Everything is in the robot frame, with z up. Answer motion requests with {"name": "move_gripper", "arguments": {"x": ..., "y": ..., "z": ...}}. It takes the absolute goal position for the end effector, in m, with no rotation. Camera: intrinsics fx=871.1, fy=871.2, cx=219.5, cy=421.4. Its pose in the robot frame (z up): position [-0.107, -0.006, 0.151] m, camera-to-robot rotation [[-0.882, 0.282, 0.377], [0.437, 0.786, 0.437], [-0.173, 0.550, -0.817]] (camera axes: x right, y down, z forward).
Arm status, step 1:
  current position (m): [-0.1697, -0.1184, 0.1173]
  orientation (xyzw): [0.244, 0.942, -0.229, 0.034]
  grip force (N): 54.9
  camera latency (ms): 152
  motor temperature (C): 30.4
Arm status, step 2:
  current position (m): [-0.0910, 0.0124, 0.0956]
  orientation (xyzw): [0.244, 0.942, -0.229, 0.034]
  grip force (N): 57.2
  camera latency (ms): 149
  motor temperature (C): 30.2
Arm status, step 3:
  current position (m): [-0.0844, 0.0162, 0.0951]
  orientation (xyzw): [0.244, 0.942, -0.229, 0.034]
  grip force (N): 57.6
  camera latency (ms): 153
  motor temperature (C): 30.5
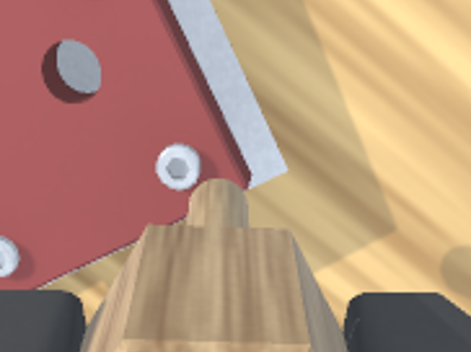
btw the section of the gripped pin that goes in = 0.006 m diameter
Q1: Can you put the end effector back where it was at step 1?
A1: {"name": "move_gripper", "arguments": {"x": -0.1697, "y": -0.1184, "z": 0.1173}}

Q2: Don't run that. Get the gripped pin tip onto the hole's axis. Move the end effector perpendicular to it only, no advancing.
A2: {"name": "move_gripper", "arguments": {"x": -0.0753, "y": -0.0009, "z": 0.0959}}

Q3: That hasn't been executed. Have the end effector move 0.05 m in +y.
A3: {"name": "move_gripper", "arguments": {"x": -0.0844, "y": 0.0662, "z": 0.0951}}
